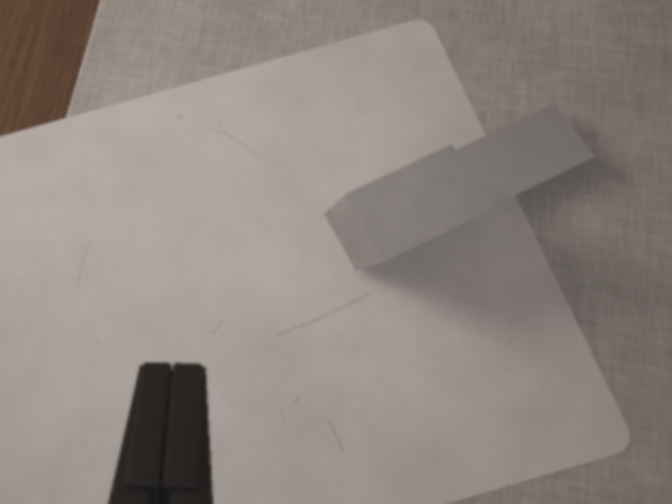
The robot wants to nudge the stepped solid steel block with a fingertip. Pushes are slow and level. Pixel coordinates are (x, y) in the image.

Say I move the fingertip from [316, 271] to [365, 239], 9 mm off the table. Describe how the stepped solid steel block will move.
It slides along with almost no turn.
